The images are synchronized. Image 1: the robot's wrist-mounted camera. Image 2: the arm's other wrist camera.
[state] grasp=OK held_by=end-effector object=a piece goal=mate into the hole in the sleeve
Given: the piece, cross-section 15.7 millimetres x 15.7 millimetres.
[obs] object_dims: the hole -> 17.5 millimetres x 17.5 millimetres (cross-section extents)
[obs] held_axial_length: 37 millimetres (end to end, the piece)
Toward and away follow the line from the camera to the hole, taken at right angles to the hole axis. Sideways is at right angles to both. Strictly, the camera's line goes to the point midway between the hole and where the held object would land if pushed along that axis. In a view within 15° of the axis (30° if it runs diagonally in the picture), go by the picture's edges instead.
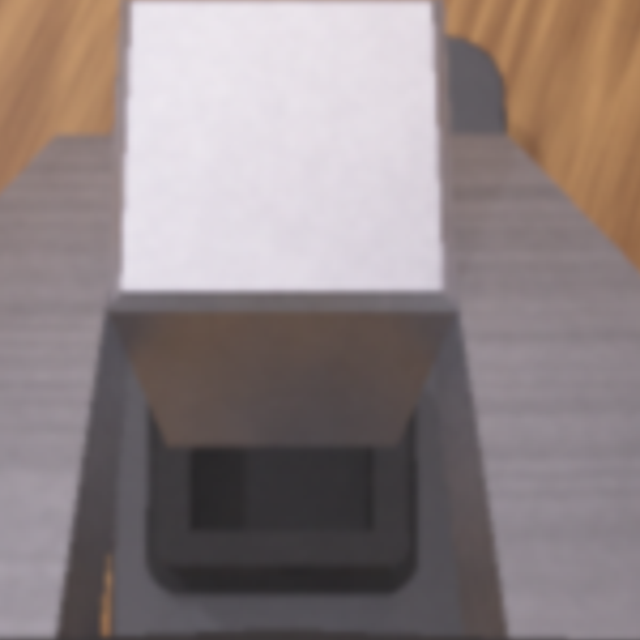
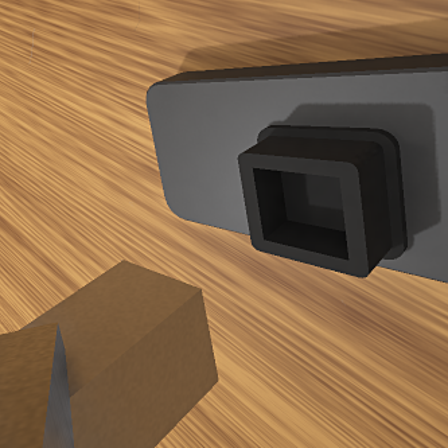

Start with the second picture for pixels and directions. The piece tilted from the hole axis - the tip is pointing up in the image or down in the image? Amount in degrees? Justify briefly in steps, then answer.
Tip at [171, 314]
20 mm back along its center line: [78, 390]
If it were straight, that would be at [78, 390]
The difference has a component of 0.0 px up in the image
At about 8.1 px/mm, that's 0.0 / 8.1 = 0.0 mm
Its back end leans asin(0.0 / 20) = 0° that way
Answer: 0 degrees

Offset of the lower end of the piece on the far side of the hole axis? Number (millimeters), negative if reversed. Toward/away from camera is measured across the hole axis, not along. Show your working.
Tip at [171, 314], hole at [298, 211]
Gap along the axis ≈ 40.5 mm
Pushed straight in, it lands at [295, 211]
Its miss has a component of 1.4 px away from the camera
Scale that way ≈ 3.92 px/mm
Offset = 1.4 / 3.92 = 0.4 mm
Answer: 0.4
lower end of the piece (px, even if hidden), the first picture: [282, 336]
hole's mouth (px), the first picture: [281, 441]
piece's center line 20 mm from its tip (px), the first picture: [282, 252]
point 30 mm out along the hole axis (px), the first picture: [281, 375]
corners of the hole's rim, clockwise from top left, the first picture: [192, 352], [371, 352], [374, 531], [189, 531]
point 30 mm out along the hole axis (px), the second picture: [212, 283]
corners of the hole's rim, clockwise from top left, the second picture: [252, 167], [339, 177], [349, 260], [263, 239]
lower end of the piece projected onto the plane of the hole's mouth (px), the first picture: [282, 435]
